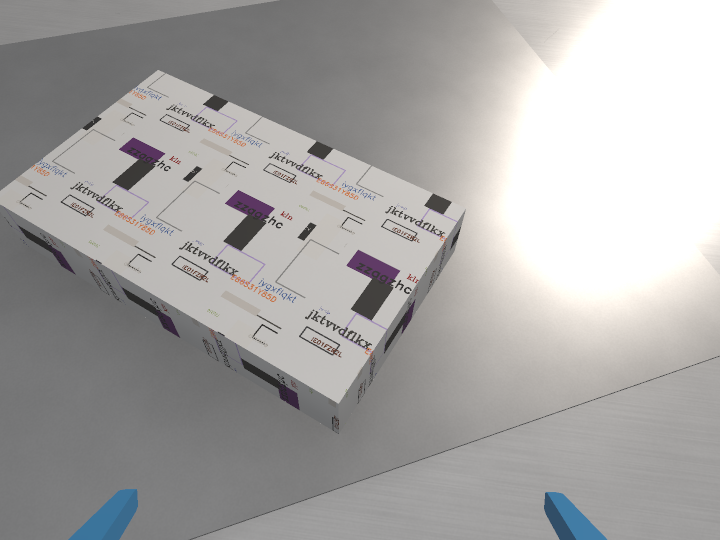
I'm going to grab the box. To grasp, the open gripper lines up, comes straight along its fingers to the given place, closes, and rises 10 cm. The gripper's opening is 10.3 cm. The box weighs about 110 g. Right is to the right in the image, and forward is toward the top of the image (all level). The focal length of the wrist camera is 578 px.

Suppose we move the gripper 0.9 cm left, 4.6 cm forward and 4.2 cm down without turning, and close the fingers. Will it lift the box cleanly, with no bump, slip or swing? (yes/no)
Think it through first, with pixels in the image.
Open fingertips: [175, 389] and [463, 392]
Their height above the table: 0.9 cm
Way in: clear.
The fingers overlap it by 1.9 cm from their tips.
They meet a corner or a slope.
That's too steep for friction to hold.
Answer: no
